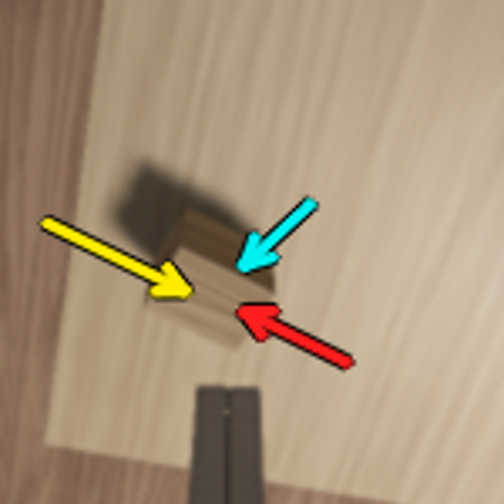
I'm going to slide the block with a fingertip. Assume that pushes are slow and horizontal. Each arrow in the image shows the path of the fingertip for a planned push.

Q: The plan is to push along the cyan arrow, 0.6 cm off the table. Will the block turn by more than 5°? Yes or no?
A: Yes
